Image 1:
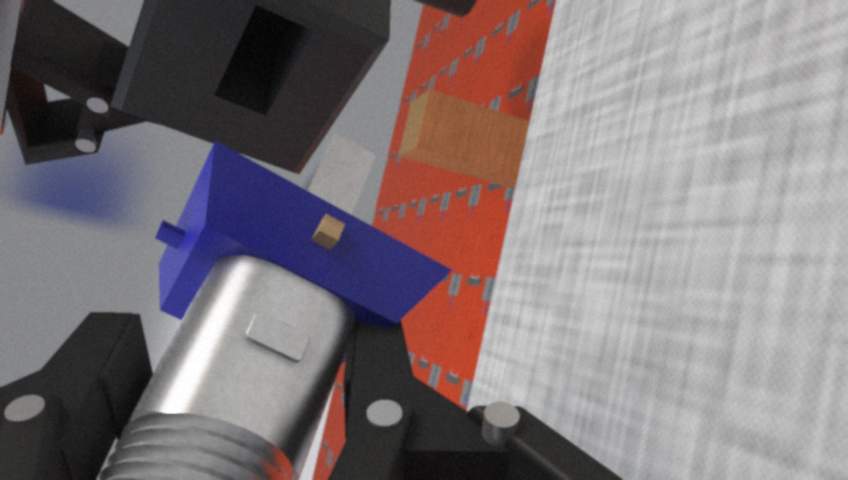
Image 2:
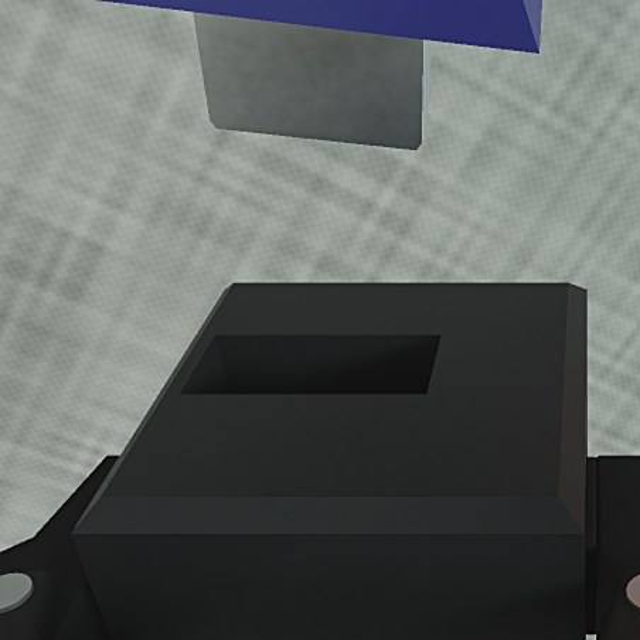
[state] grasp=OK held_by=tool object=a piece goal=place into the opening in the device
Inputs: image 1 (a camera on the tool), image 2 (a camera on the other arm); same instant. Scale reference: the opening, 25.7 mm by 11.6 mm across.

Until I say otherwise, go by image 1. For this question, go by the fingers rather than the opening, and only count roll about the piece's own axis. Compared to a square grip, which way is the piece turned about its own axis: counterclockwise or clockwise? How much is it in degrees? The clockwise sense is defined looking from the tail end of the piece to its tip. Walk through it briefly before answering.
Across its tip, its midline runs from (315, 161) to (351, 182)
Square in the fingers, that would run from (313, 167) to (353, 176)
So it's rolled about 27° clockwise
=> 27° clockwise
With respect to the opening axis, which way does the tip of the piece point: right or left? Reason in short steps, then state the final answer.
Tip at (333, 172)
50 mm back along its center line: (227, 408)
If it were straight, that would be at (310, 417)
The difference has a component of 83.8 px left
At about 6.67 px/mm, that's 83.8 / 6.67 = 12.6 mm
Its tail end leans asin(12.6 / 50) = 15° that way, so its tip points right
=> right
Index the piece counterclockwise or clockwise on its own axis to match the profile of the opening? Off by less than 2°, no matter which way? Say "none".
none
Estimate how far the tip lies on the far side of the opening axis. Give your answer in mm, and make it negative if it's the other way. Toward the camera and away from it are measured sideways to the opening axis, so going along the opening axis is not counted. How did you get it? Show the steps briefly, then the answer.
Image 1: tip at (333, 172), opening at (261, 64)
Image 2: tip at (324, 119), opening at (316, 363)
Let g be the gap along the axis, d the offset away from image 1's camera, and s the offset to the right in image 1
s ≈ 16.8 mm
In image 1 it looks 16.5 mm out along the axis: 0.65 g + 0.75 d - 0.06 s = 16.5
In image 2 it looks 5.5 mm across the axis (right is positive): 1.0 d + 0.03 s = 5.5
Solving: g = 21.2 mm, d = 5.0 mm
=> 5.0
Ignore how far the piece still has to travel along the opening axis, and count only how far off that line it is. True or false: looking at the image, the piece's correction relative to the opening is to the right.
False
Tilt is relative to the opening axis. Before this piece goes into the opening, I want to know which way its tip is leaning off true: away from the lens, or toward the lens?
Toward the lens
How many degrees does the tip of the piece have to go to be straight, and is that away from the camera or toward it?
4°, away from the camera
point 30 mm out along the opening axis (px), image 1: (239, 175)
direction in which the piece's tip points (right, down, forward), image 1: [0.26, -0.78, 0.57]
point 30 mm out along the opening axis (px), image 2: (268, 94)
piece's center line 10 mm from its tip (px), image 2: (319, 38)
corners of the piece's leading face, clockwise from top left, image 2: (234, 89), (424, 110), (416, 150), (216, 128)
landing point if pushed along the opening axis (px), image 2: (349, 284)
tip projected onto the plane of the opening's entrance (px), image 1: (340, 97)
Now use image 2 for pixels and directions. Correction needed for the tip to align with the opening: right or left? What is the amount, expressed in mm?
5.1 mm left
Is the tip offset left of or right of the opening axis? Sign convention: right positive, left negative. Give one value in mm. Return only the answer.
5.1
